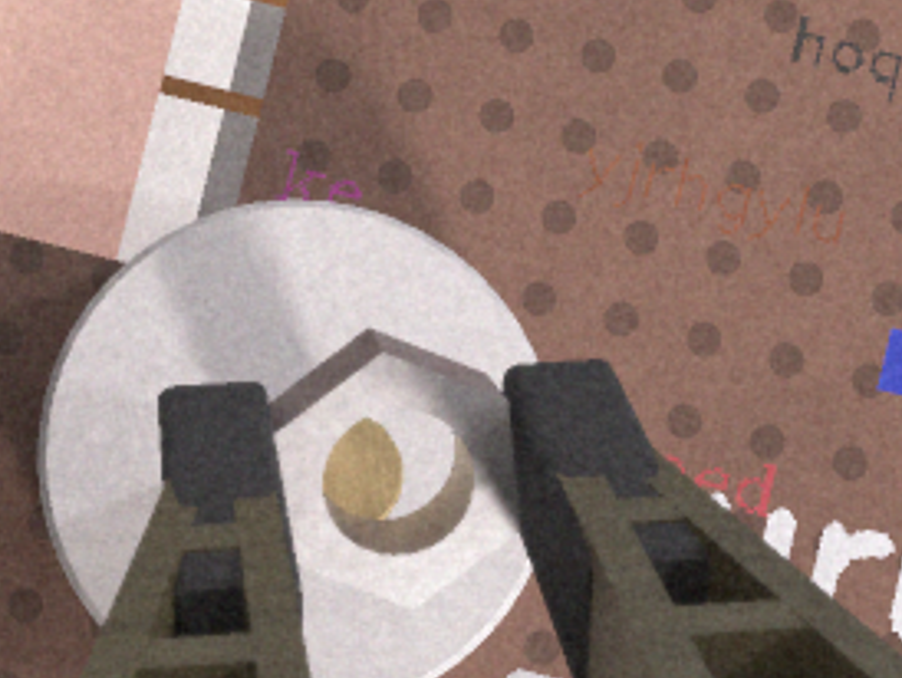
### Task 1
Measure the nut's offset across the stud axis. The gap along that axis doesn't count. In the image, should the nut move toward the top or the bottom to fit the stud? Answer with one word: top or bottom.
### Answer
bottom
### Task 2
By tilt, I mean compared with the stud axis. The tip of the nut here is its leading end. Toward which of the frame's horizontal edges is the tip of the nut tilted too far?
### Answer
Toward the top edge
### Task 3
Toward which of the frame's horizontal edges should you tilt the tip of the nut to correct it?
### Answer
Toward the bottom edge
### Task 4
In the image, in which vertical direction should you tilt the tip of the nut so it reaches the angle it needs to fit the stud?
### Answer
Down
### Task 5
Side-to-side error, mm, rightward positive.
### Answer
2.5 mm
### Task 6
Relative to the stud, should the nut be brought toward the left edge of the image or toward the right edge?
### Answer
It should be brought toward the left edge.
